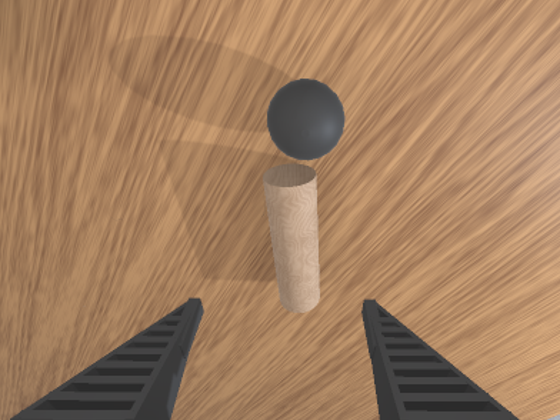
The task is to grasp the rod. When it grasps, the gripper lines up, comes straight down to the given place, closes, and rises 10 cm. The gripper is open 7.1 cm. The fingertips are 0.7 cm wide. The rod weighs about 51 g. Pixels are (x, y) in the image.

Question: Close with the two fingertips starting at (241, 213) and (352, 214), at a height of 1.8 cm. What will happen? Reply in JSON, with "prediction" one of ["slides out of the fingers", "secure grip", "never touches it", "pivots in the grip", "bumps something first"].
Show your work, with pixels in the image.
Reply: Way in: clear.
The fingers overlap it by 1.3 cm from their tips.
Width at the pads: 3.0 cm
Once gripped, the pads press on it about 15° from head-on.
Weight: about 51 g
Center of mass: (295, 244), 2.7 cm horizontally from the middle of where it's gripped
The pads can hold that.
Answer: {"prediction": "secure grip"}
